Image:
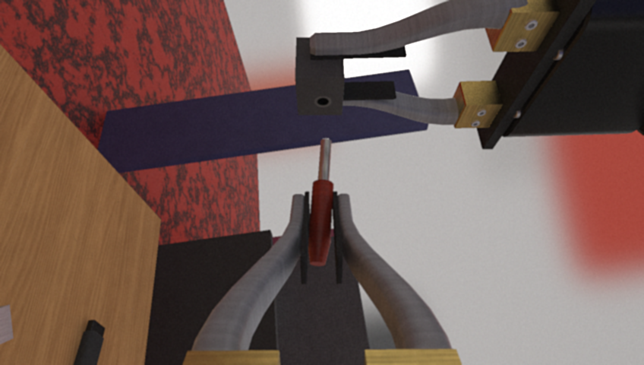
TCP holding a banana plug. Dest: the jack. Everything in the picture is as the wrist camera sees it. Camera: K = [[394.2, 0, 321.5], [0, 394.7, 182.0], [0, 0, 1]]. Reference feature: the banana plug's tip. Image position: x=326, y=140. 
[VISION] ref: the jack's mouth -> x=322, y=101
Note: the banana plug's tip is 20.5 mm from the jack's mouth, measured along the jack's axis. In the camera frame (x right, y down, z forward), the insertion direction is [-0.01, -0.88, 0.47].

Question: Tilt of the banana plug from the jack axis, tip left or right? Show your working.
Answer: Tip at x=326, y=140
30 mm back along its center line: x=320, y=216
If it were straight, that would be at x=327, y=216
The difference has a component of 6.5 px left
At about 3.03 px/mm, that's 6.5 / 3.03 = 2.1 mm
Its rear end leans asin(2.1 / 30) = 4° that way, so its tip points right
Answer: right

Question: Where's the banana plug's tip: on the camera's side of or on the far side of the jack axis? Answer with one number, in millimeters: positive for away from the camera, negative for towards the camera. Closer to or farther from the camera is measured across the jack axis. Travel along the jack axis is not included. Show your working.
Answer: Tip at x=326, y=140, jack at x=322, y=101
Gap along the axis ≈ 20.5 mm
Pushed straight in, it lands at x=325, y=96
Its miss has a component of 5.0 px towards the camera
Scale that way ≈ 1.67 px/mm
Offset = 5.0 / 1.67 = 3.0 mm
Answer: -3.0

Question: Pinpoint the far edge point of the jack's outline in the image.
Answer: x=323, y=105

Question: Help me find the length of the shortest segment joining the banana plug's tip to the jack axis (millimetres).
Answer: 3.2
